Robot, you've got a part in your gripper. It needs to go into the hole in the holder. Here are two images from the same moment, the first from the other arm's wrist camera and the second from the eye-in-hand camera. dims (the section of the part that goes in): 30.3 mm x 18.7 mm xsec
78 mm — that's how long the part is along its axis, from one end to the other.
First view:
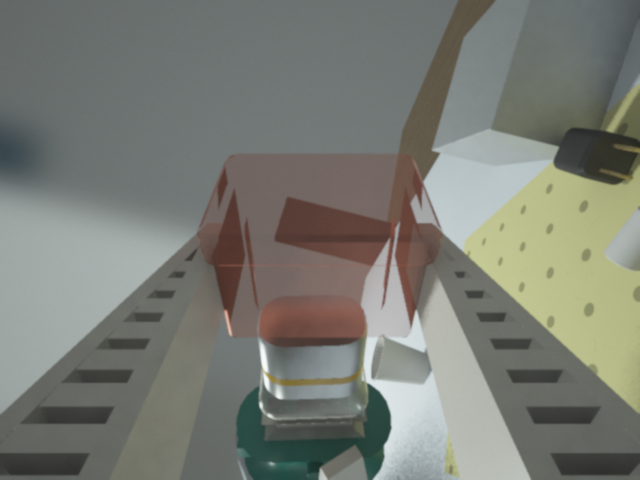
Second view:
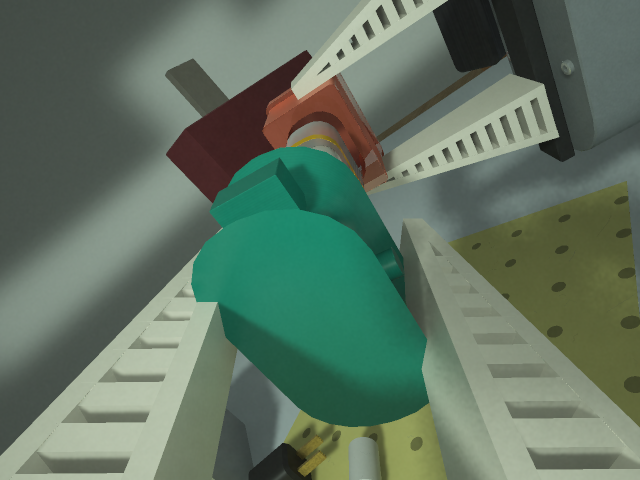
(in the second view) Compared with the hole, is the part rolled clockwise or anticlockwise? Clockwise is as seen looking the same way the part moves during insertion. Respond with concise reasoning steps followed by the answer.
Across its leading end, its midline runs from (302, 175) to (348, 151)
Matched to the hole, that would run from (303, 176) to (347, 150)
So it's rolled about 2° clockwise
Answer: Clockwise
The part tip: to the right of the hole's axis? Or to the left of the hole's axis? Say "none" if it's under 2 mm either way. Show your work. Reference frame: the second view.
Leading end at (325, 163), hole at (327, 156)
Gap along the axis ≈ 11.5 mm
Pushed straight in, it lands at (324, 151)
Its miss has a component of 2.6 px to the left
Scale that way ≈ 2.73 px/mm
Offset = 2.6 / 2.73 = 1.0 mm
Answer: none
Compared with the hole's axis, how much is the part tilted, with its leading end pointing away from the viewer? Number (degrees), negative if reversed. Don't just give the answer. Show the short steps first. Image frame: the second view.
Leading end at (325, 163)
50 mm back along its center line: (326, 248)
If it were straight, that would be at (326, 248)
The difference has a component of 0.0 px toward the viewer
At about 3.49 px/mm, that's 0.0 / 3.49 = 0.0 mm
Its back end leans asin(0.0 / 50) = 0° that way
Answer: 0
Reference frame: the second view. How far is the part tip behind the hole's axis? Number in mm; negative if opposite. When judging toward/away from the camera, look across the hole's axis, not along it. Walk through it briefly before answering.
The second view: leading end at (325, 163), hole at (327, 156)
The first view: leading end at (312, 319), hole at (319, 289)
Let g be the gap along the axis, d the offset away from the second view's camera, and s the offset to the right in the second view
s ≈ -1.0 mm
In the second view it looks 2.5 mm out along the axis: 0.37 g + 0.93 d + 0.01 s = 2.5
In the first view it looks 8.0 mm out along the axis: 0.69 g - 0.36 d + 0.63 s = 8.0
Solving: g = 11.5 mm, d = -1.9 mm
Answer: -1.9
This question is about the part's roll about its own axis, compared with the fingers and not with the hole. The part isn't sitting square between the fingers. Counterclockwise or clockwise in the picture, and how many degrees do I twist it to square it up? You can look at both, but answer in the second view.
Clockwise, 29°
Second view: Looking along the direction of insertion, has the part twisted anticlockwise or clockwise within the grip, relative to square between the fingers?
anticlockwise
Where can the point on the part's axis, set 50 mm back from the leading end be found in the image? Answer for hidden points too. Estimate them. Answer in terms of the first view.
(314, 410)
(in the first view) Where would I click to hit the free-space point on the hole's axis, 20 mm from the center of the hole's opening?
(319, 338)
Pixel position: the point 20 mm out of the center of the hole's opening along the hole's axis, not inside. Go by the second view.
(328, 179)
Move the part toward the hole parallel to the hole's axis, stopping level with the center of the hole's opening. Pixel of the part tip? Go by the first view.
(311, 290)
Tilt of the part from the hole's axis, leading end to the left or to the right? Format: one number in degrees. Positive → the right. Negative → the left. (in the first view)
0
